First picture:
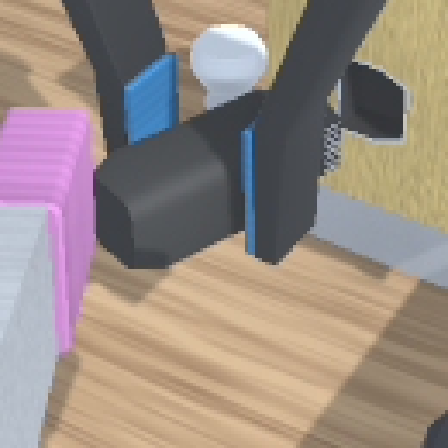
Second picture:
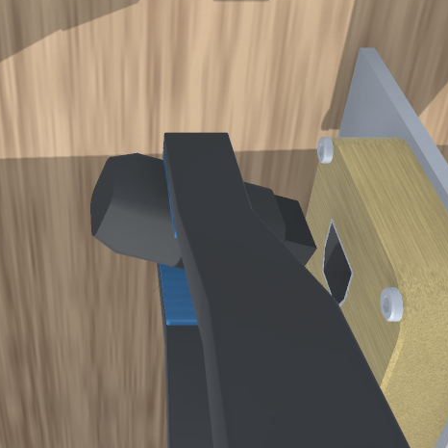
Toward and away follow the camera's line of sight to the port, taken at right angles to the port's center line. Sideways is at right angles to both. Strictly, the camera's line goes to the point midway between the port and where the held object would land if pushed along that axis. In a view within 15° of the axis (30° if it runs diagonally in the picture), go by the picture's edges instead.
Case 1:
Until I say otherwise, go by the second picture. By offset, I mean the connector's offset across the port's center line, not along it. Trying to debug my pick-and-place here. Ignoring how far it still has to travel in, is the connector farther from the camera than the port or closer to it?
Closer
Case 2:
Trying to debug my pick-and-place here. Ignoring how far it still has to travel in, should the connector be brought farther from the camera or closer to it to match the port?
Farther
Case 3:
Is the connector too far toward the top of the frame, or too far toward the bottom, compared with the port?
Too far toward the top
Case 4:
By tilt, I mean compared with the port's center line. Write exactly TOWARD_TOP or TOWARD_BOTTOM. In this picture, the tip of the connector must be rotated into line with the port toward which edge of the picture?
TOWARD_TOP
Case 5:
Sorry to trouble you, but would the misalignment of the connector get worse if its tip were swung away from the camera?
Yes
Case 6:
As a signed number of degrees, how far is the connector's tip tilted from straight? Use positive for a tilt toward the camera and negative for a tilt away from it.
-14°
